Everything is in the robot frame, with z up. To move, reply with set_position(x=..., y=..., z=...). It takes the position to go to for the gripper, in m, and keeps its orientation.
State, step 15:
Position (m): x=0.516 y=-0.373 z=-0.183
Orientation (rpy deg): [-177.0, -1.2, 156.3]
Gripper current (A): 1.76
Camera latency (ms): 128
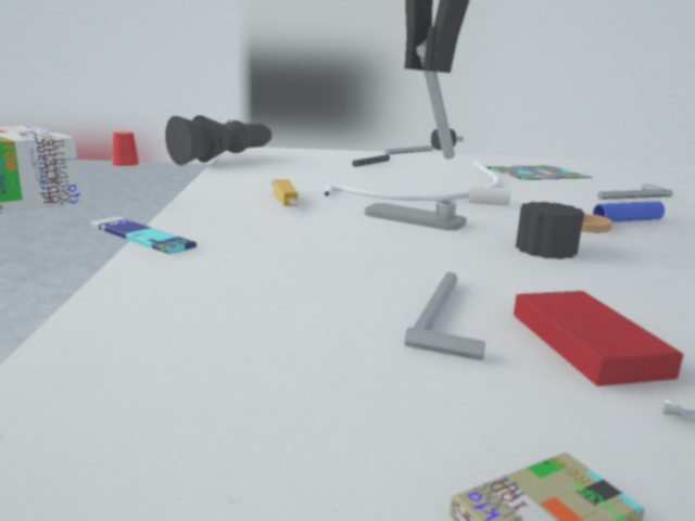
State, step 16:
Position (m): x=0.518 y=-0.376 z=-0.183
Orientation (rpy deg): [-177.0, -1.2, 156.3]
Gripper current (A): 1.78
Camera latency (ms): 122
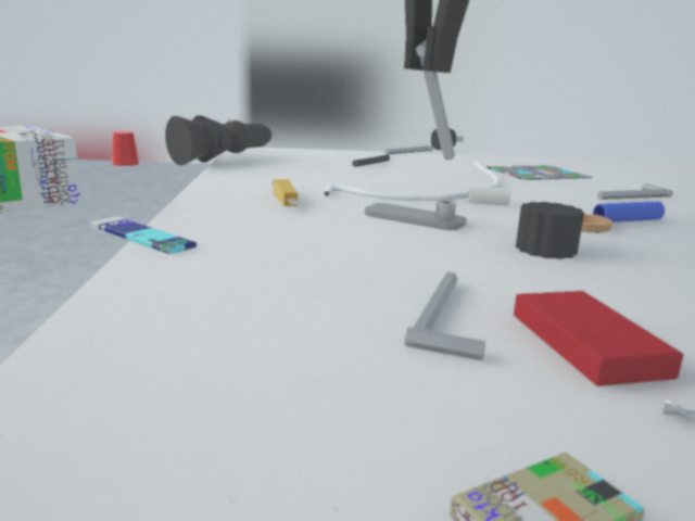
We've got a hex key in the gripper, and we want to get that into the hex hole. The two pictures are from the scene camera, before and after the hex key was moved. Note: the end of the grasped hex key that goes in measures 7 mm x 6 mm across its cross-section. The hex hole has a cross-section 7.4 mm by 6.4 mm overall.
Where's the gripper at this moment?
x=0.518 y=-0.376 z=-0.183
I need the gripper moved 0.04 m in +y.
set_position(x=0.518, y=-0.336, z=-0.183)
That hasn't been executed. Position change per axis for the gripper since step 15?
x=0.002 y=-0.003 z=0.000
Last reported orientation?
[-177.0, -1.2, 156.3]
